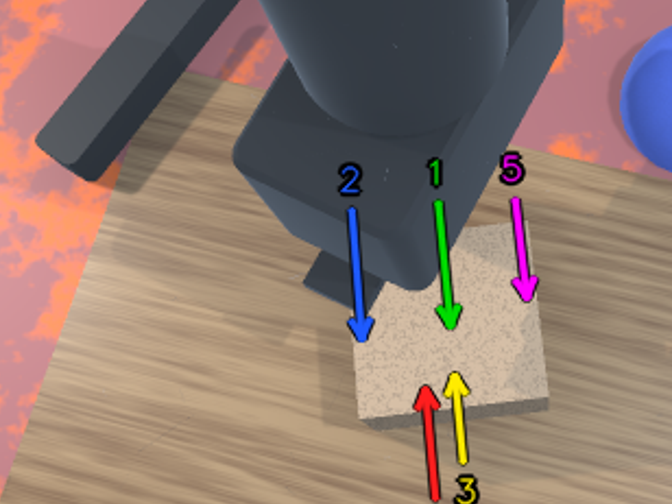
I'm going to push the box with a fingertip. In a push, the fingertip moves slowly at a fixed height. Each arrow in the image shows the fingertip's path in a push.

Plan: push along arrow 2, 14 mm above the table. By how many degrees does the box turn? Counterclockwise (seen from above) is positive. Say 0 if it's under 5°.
41
